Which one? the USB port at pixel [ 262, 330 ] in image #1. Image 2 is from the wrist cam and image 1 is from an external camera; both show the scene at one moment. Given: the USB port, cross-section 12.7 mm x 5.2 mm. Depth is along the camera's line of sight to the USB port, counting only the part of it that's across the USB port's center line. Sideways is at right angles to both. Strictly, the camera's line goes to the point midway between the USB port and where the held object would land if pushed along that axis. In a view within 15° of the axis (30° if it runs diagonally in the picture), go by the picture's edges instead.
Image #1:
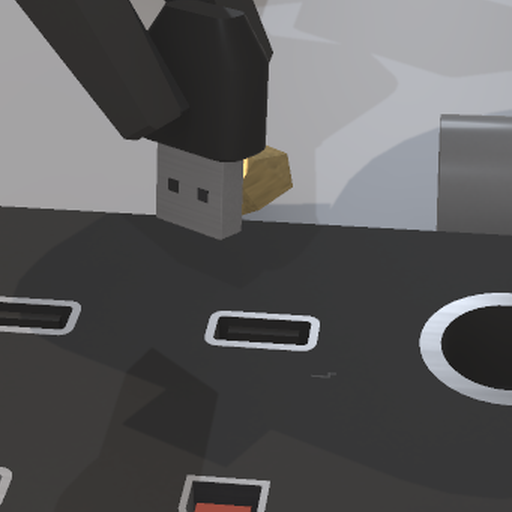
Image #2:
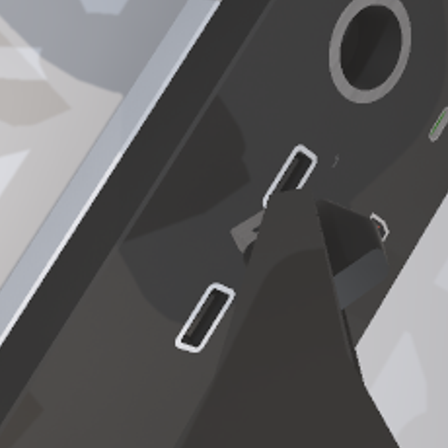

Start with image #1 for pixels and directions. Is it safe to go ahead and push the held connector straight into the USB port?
Not yet. Swing the held connector's back end 4° to the left and 11° toward the viewer, pivoting on its leading end. Turn it 31° anticlockwise, as seen from its back end. Move the held connector 8.2 mm to the right and 11.3 mm toward the viewer. Then slide it straight in.
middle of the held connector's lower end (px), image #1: x=198, y=225
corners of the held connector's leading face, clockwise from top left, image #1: x=154, y=217, x=176, y=209, x=242, y=232, x=220, y=241
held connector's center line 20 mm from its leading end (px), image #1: x=202, y=86
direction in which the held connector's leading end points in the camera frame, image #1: [-0.05, 0.96, 0.28]
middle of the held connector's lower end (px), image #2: x=261, y=223
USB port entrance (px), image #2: x=290, y=180
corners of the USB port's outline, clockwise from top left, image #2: x=298, y=149, x=313, y=160, x=281, y=212, x=265, y=202
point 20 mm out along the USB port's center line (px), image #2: x=355, y=215
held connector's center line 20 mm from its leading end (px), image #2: x=317, y=256
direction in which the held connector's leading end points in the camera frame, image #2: [-0.48, -0.19, 0.86]
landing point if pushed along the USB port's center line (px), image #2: x=233, y=204
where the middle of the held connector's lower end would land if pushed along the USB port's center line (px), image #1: x=200, y=284
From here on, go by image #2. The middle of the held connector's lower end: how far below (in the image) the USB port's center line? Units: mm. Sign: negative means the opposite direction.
9.9
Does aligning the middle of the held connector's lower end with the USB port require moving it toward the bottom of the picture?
no
